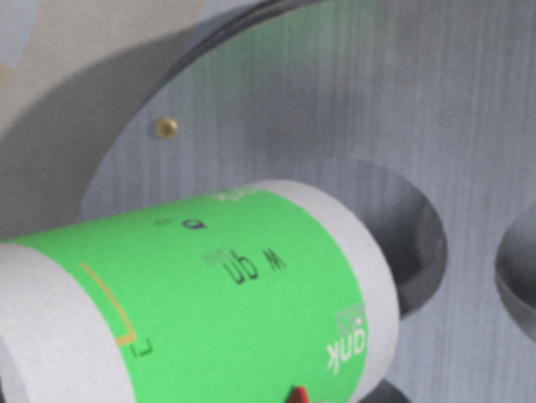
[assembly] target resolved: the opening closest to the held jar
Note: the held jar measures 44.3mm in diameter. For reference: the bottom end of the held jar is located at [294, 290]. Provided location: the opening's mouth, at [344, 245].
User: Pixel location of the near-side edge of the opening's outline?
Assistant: [355, 159]

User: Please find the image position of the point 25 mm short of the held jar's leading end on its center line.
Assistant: [220, 320]

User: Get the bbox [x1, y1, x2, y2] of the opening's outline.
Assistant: [249, 157, 448, 329]

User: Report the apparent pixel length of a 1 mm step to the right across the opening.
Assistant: 4.4

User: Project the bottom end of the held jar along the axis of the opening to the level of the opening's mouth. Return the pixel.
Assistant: [309, 199]

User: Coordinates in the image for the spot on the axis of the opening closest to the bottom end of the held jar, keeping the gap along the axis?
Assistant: [338, 346]

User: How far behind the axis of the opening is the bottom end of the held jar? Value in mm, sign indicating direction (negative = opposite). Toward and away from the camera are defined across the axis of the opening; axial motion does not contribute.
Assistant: -11

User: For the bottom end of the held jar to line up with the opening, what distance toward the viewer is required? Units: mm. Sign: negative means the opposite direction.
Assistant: -11

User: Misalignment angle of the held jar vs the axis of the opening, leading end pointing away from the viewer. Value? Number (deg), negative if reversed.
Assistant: 12

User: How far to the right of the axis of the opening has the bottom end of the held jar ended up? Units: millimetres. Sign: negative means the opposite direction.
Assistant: -9

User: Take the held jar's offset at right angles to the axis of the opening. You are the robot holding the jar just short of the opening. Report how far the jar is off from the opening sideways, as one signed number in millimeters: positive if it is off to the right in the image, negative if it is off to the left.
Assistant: -9 mm

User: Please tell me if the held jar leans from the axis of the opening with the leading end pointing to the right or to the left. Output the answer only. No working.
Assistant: Right

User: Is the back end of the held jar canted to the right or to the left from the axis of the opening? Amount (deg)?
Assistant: 28° left

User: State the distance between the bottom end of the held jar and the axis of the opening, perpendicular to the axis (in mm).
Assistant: 14
